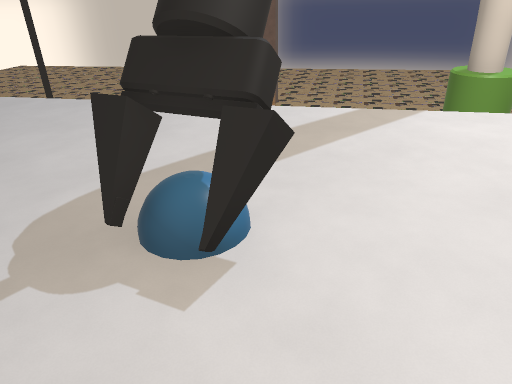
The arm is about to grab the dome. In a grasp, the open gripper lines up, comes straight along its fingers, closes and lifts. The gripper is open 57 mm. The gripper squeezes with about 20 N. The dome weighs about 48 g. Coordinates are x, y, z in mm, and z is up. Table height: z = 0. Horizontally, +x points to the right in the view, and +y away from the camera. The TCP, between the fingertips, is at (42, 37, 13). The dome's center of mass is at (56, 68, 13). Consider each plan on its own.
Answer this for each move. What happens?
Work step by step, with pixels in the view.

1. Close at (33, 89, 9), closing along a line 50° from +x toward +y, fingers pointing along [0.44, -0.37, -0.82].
Open fingertips: (124, 215) and (195, 182)
Their height above the table: 9 mm
Way in: clear.
The fingers overlap it by 4 mm from their tips.
They meet a corner or a slope.
That's too steep for friction to hold.
Answer: It slips out as the fingers close.

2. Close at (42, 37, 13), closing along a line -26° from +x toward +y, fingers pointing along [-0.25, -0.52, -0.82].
Open fingertips: (115, 226) and (203, 250)
Their height above the table: 13 mm
Way in: clear.
The fingers overlap it by 24 mm from their tips.
They meet a corner or a slope.
That's too steep for friction to hold.
Answer: It slips out as the fingers close.
